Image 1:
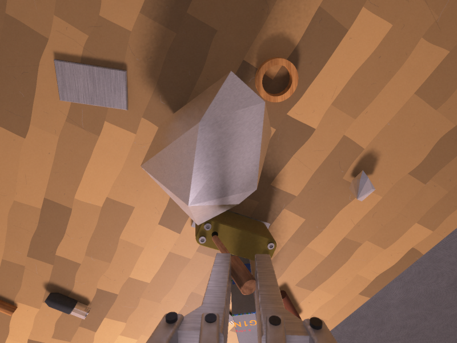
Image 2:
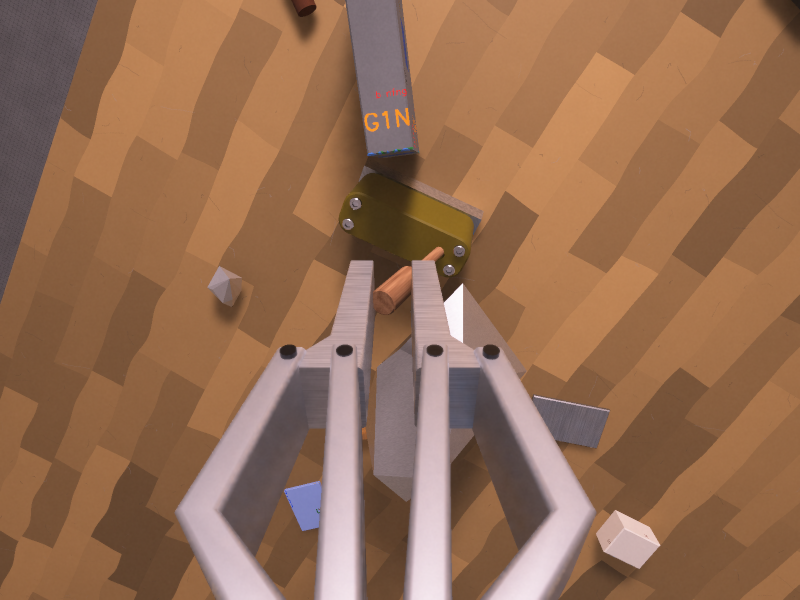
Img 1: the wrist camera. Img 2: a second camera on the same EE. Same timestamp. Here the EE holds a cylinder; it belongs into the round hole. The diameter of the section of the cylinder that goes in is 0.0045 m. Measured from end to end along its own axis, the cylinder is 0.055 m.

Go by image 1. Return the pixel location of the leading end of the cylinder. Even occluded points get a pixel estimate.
[214, 237]
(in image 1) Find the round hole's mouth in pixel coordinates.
[214, 234]
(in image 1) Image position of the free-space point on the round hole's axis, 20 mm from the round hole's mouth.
[217, 248]
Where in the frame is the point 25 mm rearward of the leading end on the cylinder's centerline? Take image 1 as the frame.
[228, 256]
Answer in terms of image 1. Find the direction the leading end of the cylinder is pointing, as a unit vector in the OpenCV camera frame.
[-0.39, -0.27, 0.88]
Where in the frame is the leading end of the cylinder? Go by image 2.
[439, 251]
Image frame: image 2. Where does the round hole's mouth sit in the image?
[439, 254]
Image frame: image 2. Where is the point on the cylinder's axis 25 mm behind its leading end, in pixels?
[416, 271]
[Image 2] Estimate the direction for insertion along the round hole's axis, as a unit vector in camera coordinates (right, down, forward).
[0.19, -0.52, 0.84]
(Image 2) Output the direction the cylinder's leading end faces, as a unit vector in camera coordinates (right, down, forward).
[0.44, -0.42, 0.79]
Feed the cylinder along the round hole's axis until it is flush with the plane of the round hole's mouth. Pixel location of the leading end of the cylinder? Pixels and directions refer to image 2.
[439, 250]
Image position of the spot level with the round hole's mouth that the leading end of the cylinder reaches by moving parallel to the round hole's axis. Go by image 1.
[214, 237]
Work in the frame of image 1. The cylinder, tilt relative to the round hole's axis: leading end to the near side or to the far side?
Near side
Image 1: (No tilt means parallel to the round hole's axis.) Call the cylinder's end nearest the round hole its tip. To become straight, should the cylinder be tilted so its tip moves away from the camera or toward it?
It should be tilted so its tip moves away from the camera.
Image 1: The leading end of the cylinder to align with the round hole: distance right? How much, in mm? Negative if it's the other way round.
0.5
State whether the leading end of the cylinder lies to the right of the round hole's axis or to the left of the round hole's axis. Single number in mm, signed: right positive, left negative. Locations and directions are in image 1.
-0.5
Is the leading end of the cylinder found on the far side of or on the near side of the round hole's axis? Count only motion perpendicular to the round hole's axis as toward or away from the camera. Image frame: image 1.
Far side
